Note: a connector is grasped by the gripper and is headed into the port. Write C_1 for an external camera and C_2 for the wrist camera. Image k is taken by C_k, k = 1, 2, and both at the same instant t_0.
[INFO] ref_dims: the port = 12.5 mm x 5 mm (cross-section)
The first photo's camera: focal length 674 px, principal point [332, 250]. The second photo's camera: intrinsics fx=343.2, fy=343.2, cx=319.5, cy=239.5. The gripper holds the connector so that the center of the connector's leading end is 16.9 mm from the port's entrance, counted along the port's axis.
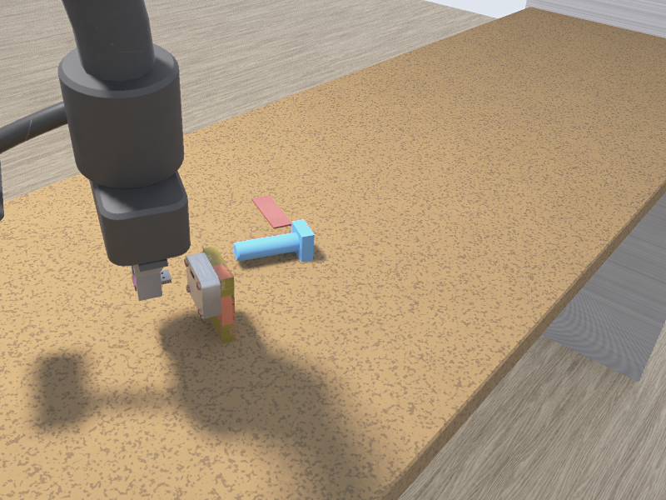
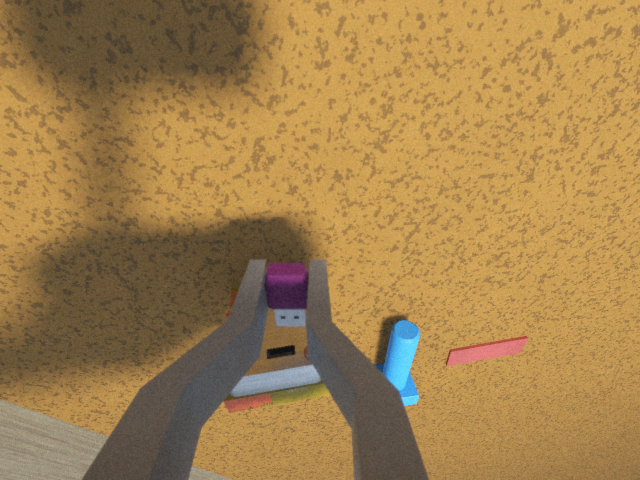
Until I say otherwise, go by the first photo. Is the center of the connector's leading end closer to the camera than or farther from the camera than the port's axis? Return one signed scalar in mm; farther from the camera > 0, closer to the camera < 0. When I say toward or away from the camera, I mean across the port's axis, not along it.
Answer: 6.4
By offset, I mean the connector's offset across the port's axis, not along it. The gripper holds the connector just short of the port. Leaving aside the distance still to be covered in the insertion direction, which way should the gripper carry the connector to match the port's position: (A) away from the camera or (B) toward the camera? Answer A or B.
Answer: B
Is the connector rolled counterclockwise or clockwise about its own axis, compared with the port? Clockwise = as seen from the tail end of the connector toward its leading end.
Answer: Clockwise
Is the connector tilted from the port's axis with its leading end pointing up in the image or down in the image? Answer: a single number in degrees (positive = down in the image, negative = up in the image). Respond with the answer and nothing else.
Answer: 0.6
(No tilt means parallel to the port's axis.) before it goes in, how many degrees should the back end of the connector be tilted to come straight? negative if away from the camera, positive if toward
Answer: +3.5°
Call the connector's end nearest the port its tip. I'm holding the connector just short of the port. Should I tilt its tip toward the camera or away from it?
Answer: Away from the camera.
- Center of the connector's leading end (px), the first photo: [170, 275]
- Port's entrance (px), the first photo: [192, 274]
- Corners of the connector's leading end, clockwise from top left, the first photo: [168, 269], [171, 279], [171, 282], [168, 272]
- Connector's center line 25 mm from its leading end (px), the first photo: [139, 282]
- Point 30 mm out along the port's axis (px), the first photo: [155, 282]
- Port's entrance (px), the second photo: [280, 351]
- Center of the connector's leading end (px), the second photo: [291, 322]
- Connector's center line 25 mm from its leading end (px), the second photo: [286, 278]
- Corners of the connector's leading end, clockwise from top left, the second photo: [277, 317], [305, 318], [305, 326], [276, 326]
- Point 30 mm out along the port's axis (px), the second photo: [270, 307]
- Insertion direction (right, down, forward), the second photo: [0.06, 0.77, 0.63]
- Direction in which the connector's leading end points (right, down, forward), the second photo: [0.01, 0.80, 0.61]
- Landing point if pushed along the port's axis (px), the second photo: [295, 345]
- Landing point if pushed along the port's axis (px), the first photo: [190, 271]
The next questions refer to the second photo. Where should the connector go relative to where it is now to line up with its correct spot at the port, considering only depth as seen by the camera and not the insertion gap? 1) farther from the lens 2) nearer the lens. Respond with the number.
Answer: 2
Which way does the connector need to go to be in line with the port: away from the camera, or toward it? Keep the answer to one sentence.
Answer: It needs to go toward the camera.
